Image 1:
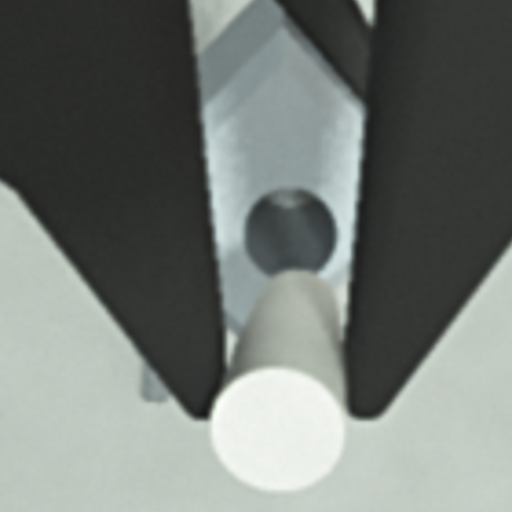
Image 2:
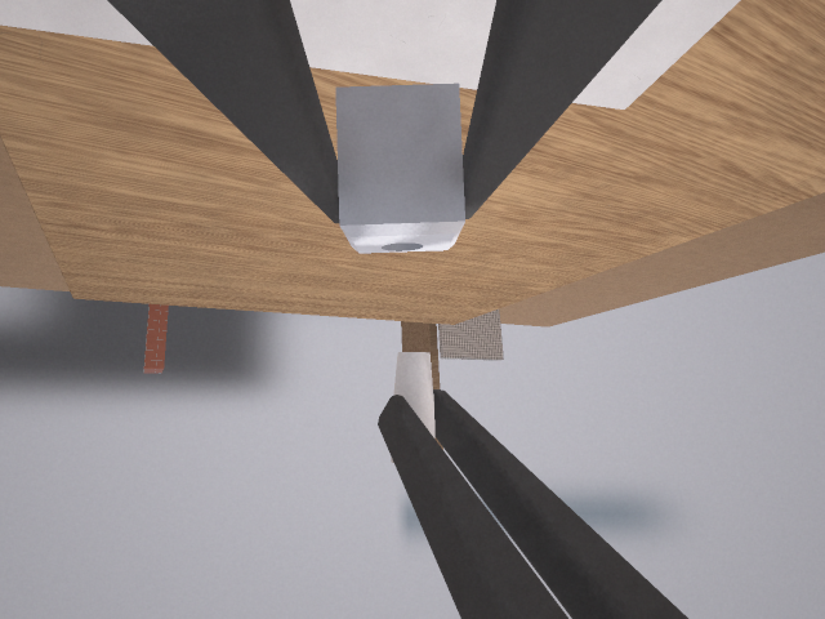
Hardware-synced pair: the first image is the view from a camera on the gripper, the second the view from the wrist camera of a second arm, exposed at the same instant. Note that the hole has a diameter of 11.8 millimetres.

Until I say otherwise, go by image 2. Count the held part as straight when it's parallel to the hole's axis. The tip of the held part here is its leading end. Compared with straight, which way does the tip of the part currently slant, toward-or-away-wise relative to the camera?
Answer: Away from the camera
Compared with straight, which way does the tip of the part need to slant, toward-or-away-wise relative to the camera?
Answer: Toward the camera
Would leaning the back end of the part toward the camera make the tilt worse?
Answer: Yes
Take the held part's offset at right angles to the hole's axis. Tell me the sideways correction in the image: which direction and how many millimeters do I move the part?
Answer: Left, 2.1 mm
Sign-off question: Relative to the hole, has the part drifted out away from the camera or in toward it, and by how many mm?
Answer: In toward the camera, 1.3 mm
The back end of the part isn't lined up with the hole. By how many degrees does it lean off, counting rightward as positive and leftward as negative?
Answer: -3°
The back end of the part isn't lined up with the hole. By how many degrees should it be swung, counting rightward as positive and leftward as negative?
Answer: +3°
